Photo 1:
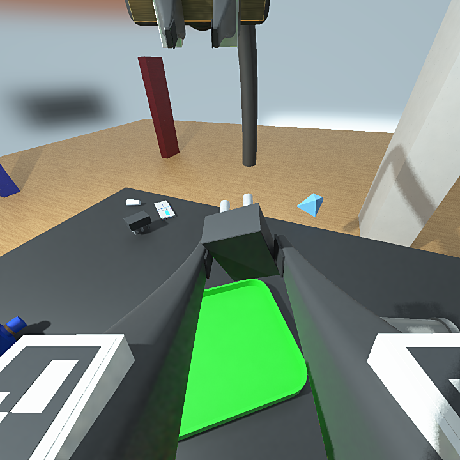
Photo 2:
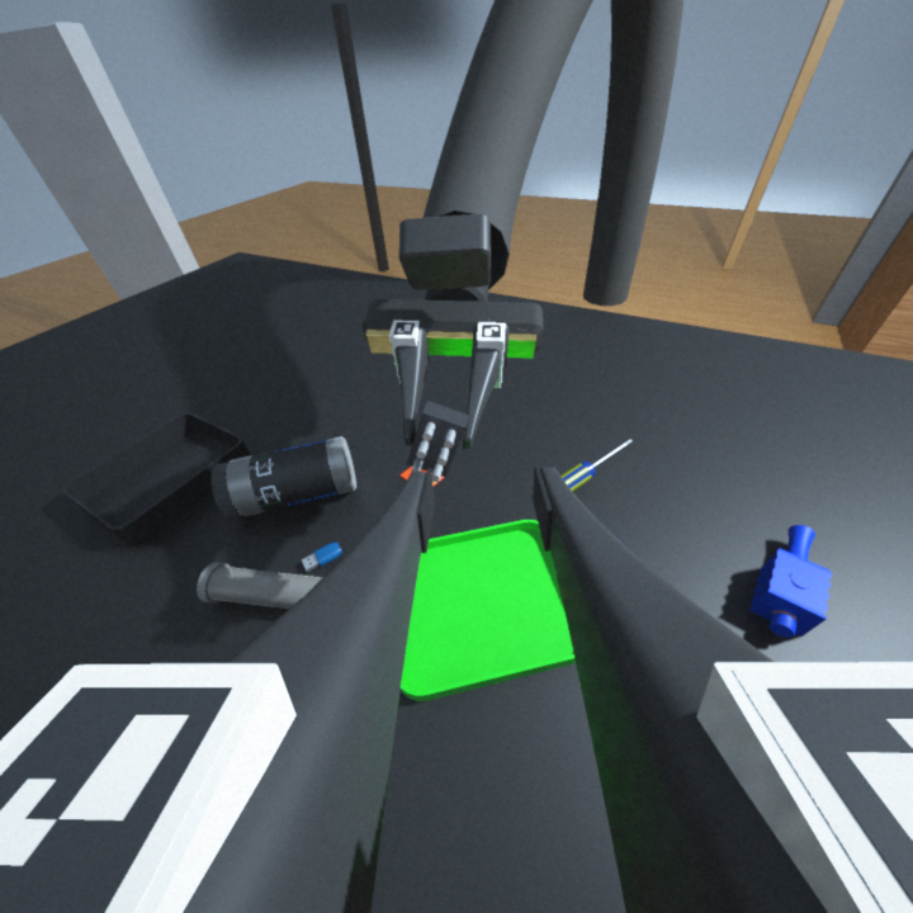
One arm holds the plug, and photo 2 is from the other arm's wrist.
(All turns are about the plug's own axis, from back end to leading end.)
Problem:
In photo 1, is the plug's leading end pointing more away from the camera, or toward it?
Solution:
Away

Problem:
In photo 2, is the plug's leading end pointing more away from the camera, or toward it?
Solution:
Toward

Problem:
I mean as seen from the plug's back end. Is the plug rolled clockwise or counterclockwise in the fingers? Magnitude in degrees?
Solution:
18 deg counterclockwise
